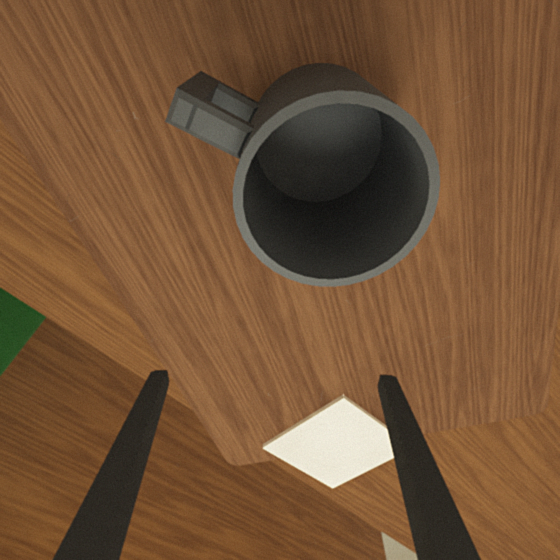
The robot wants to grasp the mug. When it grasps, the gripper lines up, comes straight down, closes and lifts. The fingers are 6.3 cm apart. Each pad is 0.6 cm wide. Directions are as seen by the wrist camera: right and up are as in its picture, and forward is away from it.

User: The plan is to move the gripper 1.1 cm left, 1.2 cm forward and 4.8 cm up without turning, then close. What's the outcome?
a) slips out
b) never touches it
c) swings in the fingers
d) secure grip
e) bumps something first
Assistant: b

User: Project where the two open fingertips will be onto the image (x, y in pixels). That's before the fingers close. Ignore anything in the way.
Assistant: (144, 219) and (335, 224)

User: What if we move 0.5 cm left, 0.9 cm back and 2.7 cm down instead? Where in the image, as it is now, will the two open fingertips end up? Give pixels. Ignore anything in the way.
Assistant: (140, 480) and (368, 485)

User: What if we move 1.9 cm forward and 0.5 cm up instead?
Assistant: (184, 348) and (365, 352)

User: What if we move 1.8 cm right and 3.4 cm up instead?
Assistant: (227, 261) and (436, 266)

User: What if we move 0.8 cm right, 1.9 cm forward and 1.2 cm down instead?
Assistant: (207, 397) and (389, 401)

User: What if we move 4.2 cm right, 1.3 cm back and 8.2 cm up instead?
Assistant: (312, 80) and (548, 86)

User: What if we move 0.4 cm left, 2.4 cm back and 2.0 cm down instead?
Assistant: (124, 485) and (388, 490)
